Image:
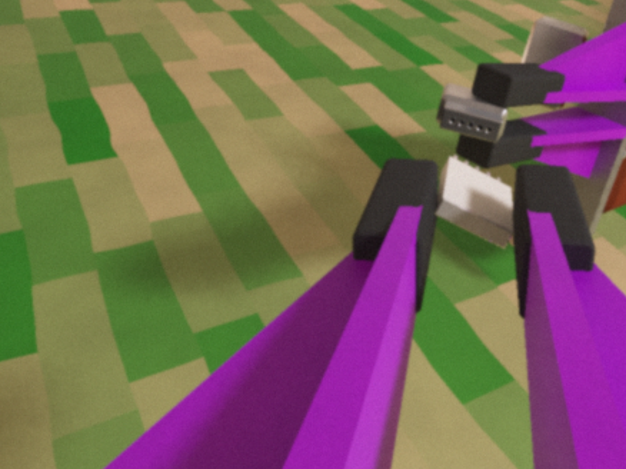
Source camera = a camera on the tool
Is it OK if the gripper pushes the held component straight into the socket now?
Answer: No. Turn the held component 14 degrees counterclockwise, as seen from its tail end. Shift the held component 0.0020 m left and 0.0032 m to the far side. Then slide it straight in.
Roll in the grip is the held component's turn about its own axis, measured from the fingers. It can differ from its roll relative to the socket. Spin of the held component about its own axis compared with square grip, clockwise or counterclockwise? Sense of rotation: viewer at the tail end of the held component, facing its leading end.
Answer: Clockwise
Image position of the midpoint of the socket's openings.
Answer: (471, 125)
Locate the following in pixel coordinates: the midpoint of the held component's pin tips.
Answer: (476, 168)
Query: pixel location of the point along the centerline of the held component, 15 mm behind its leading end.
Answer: (475, 196)
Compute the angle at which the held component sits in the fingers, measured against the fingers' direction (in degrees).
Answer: 0
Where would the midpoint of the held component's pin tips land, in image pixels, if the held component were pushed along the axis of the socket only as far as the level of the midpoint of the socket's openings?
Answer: (479, 114)
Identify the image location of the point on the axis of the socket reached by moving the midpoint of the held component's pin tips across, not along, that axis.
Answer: (466, 182)
